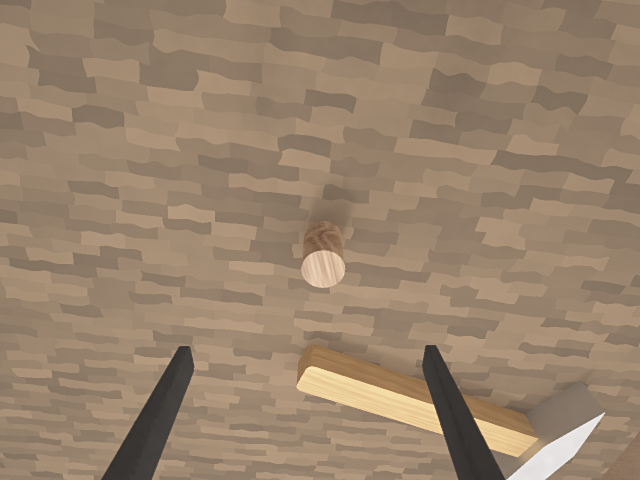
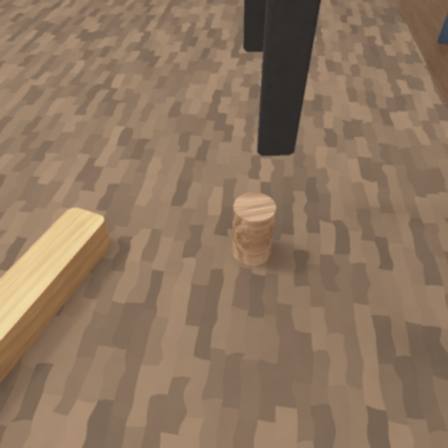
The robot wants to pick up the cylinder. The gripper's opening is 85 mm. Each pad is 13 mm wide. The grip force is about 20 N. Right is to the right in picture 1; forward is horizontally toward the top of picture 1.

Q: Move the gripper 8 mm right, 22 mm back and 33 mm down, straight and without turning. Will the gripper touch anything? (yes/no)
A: no

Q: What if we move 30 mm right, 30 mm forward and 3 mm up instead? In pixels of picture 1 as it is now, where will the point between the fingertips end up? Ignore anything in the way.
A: (399, 293)

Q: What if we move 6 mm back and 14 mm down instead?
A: (309, 341)
